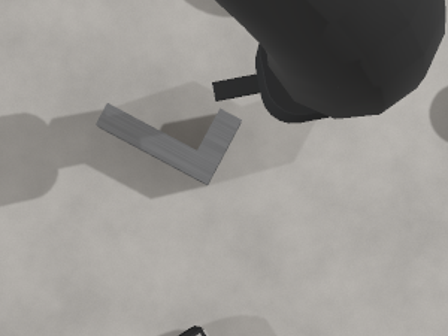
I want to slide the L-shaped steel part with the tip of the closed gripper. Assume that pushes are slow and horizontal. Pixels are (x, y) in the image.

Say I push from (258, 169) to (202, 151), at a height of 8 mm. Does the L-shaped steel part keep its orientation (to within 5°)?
Yes

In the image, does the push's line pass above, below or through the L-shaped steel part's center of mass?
Through it

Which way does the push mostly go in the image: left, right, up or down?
left
